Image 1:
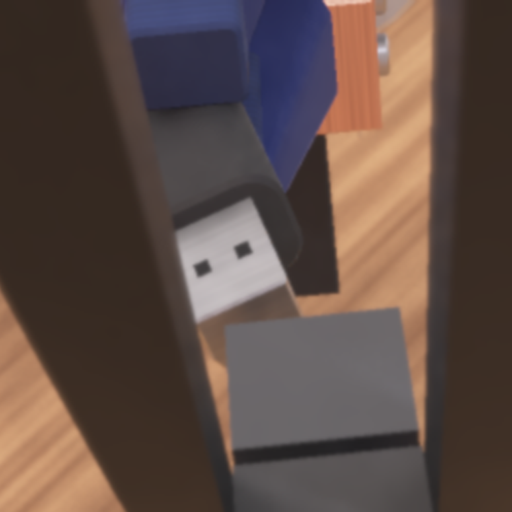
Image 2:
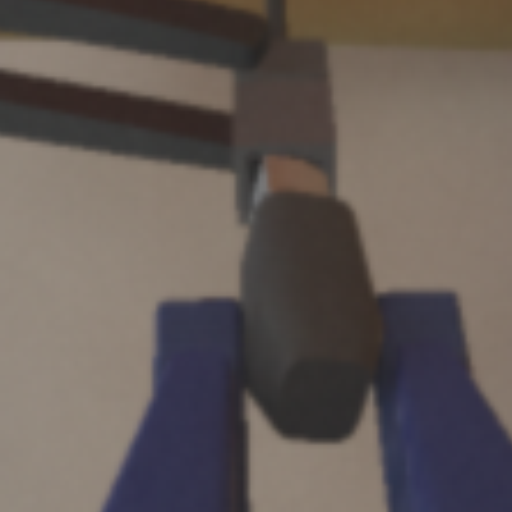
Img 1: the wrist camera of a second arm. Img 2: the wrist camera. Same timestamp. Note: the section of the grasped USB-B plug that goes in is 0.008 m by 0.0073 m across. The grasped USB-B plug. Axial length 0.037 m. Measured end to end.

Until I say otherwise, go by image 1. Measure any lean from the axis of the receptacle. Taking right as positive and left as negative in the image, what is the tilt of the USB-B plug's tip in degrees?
12°
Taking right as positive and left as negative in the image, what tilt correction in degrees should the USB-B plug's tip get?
-12°
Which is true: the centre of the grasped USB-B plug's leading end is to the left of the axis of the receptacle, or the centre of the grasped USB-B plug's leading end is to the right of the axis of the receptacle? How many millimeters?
left, 4.5 mm
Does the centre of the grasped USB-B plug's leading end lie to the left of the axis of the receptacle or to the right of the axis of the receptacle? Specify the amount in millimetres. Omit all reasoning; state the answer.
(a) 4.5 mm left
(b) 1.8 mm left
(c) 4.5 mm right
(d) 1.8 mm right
a
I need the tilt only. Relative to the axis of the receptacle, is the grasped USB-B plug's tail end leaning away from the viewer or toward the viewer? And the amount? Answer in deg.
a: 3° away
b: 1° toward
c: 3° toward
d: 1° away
a
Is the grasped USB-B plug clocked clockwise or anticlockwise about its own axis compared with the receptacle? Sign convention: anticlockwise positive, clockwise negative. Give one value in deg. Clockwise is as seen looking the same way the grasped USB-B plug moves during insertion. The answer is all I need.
-14
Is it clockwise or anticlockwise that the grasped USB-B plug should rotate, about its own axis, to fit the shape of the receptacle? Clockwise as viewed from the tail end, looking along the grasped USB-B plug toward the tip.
anticlockwise
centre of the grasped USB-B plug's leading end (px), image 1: [256, 334]
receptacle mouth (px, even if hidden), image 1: [318, 376]
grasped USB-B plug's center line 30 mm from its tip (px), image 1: [175, 137]
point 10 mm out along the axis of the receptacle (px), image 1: [309, 292]
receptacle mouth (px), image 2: [285, 185]
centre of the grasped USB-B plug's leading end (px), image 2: [288, 188]
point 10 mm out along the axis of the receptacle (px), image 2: [289, 242]
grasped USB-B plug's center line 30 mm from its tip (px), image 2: [313, 351]
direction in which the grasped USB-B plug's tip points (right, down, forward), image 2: [-0.12, -0.57, 0.81]
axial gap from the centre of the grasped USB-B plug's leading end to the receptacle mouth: 5.8 mm
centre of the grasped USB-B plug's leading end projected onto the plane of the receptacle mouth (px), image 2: [286, 156]
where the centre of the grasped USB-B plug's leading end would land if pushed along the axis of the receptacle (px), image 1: [259, 384]
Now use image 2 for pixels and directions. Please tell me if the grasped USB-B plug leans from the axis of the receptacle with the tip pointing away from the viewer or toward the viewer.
away
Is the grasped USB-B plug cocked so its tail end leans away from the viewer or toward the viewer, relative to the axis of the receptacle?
toward
